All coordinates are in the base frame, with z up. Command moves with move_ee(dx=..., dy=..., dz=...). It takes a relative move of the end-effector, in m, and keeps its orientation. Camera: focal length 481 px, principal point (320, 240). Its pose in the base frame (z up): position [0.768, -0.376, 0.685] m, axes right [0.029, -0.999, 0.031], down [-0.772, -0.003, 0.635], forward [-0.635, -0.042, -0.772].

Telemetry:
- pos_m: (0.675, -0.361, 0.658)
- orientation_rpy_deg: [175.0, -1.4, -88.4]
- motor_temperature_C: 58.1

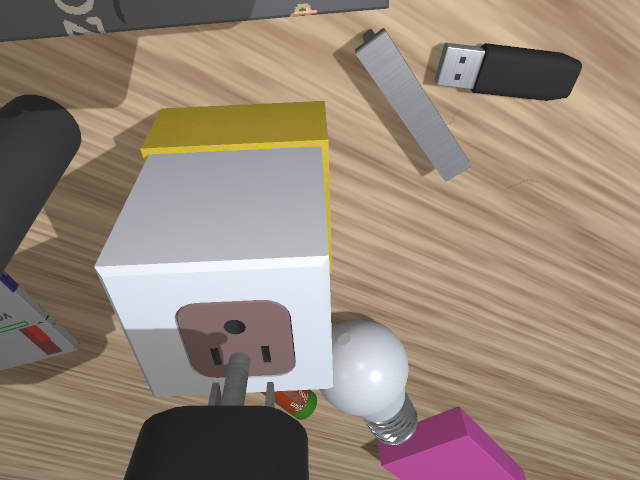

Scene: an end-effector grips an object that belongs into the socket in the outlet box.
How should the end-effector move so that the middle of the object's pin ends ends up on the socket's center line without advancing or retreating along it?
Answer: move_ee(dx=0.000, dy=0.002, dz=0.000)
